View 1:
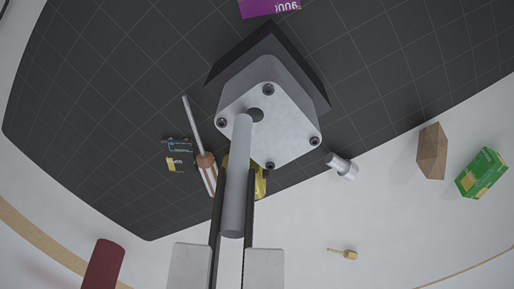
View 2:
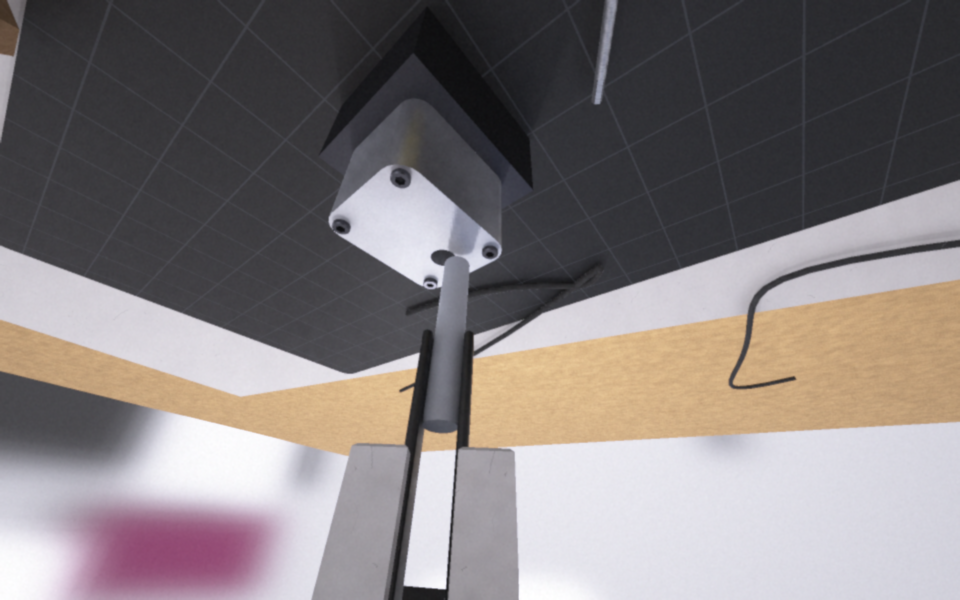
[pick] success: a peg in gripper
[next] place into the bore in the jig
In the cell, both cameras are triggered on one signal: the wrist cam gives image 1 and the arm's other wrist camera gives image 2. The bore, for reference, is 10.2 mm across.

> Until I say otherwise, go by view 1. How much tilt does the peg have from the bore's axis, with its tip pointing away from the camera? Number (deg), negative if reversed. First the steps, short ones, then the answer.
If it were straight, the peg would be seen about 36° from end-on
It's seen about 44° from end-on
Its rear end leans 44 - 36 = 8° away from the camera, so its tip points towards the camera
Final answer: -8

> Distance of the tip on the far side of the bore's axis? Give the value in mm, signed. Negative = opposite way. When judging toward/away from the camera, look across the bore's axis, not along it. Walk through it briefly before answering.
View 1: tip at (243, 120), bore at (254, 115)
View 2: tip at (457, 265), bore at (443, 258)
Let g be the gap along the axis, d the offset away from view 1's camera, and s the offset to the right in view 1
s ≈ -5.7 mm
In view 1 it looks 3.2 mm out along the axis: 0.57 g + 0.82 d + 0.03 s = 3.2
In view 2 it looks 2.2 mm out along the axis: 0.77 g - 0.63 d + 0.04 s = 2.2
Solving: g = 4.2 mm, d = 1.2 mm
Final answer: 1.2

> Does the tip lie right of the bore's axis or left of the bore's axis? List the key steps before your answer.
Tip at (243, 120), bore at (254, 115)
Gap along the axis ≈ 4.1 mm
Pushed straight in, it lands at (244, 115)
Its miss has a component of 10.5 px left
Scale that way ≈ 1.84 px/mm
Offset = 10.5 / 1.84 = 5.7 mm
Final answer: left
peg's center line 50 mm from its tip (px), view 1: (234, 204)
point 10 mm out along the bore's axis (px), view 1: (253, 126)
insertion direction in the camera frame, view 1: [0.03, -0.66, 0.75]
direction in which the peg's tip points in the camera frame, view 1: [0.03, -0.76, 0.65]
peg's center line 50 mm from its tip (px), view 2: (445, 382)
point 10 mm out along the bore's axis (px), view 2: (441, 278)
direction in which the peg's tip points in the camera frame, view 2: [0.03, -0.76, 0.65]
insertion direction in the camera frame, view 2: [0.03, -0.84, 0.55]
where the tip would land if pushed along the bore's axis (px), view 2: (457, 257)

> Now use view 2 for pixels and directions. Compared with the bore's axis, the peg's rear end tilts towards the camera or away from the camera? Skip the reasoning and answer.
towards

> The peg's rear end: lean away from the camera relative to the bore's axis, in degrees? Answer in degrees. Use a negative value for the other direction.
-8
